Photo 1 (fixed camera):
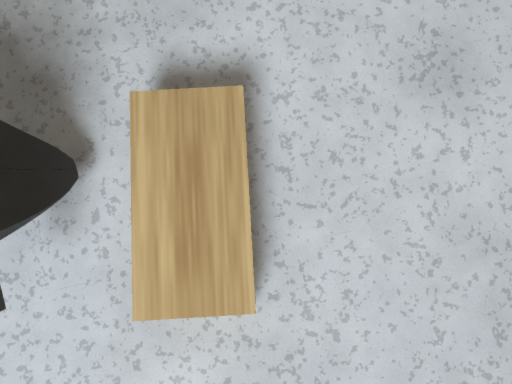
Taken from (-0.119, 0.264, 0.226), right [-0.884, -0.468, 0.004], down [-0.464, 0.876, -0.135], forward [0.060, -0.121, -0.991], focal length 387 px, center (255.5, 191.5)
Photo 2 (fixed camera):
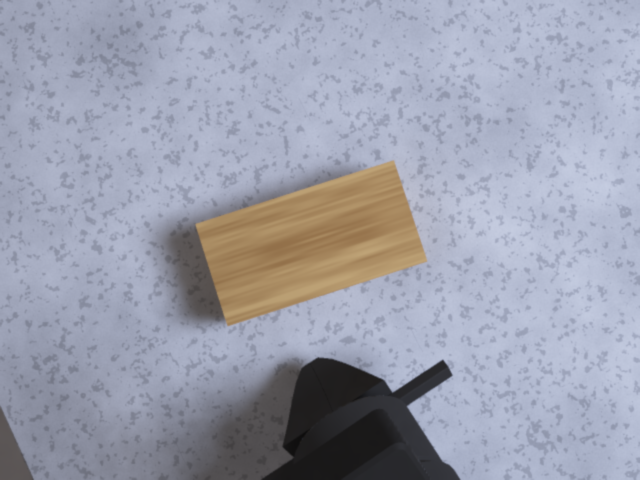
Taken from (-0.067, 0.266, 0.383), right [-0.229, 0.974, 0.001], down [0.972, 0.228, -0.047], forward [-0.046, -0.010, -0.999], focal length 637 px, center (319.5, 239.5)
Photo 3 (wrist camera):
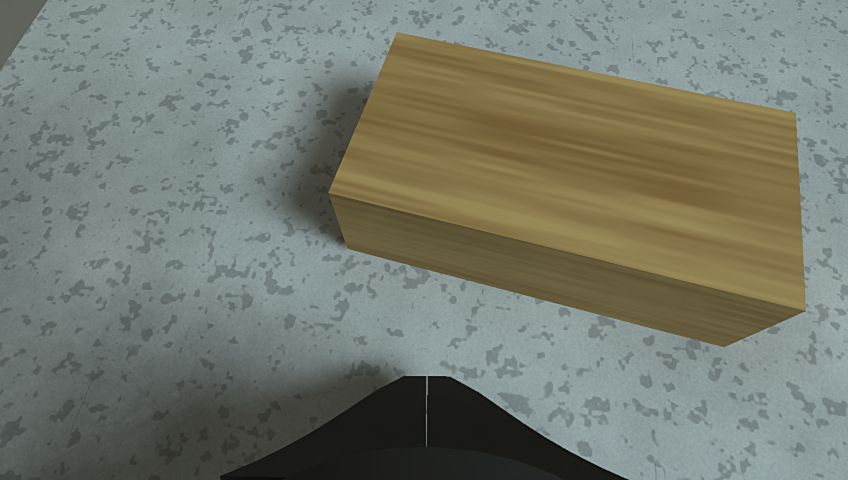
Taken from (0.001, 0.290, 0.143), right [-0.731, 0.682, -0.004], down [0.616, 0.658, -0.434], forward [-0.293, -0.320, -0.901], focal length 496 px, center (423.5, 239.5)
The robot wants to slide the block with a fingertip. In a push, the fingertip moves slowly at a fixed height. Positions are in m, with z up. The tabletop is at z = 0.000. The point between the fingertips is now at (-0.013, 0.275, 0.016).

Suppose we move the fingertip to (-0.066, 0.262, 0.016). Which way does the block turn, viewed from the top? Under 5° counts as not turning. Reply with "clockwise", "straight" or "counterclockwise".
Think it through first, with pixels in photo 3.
The push goes from (426, 385) to (530, 222).
In photo 3, it goes mostly up.
The center of mass is at (556, 185).
The push's line passes through the center of mass.
Pushing up, through the center of mass, slides it with almost no turn.
Answer: straight

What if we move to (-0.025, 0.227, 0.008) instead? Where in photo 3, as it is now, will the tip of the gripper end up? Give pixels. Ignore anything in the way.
(347, 242)

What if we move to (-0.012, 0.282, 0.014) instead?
(444, 413)

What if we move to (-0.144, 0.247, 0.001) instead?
(633, 87)
